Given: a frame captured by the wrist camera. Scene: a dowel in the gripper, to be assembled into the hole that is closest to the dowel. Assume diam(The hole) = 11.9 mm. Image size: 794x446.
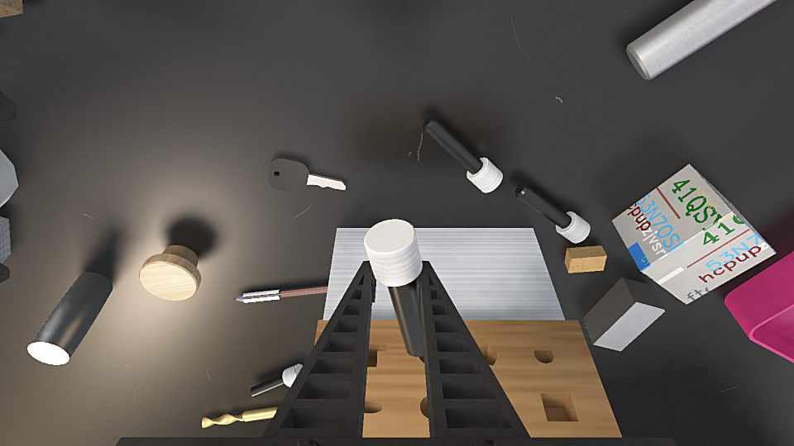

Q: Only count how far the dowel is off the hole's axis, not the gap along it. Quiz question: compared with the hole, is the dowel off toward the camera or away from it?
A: Away from it
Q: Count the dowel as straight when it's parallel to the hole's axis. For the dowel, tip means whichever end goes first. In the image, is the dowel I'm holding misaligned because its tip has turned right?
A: Yes
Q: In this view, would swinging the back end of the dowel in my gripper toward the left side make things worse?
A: Yes
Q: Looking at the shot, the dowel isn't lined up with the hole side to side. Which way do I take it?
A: Right
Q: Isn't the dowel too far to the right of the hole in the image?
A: No
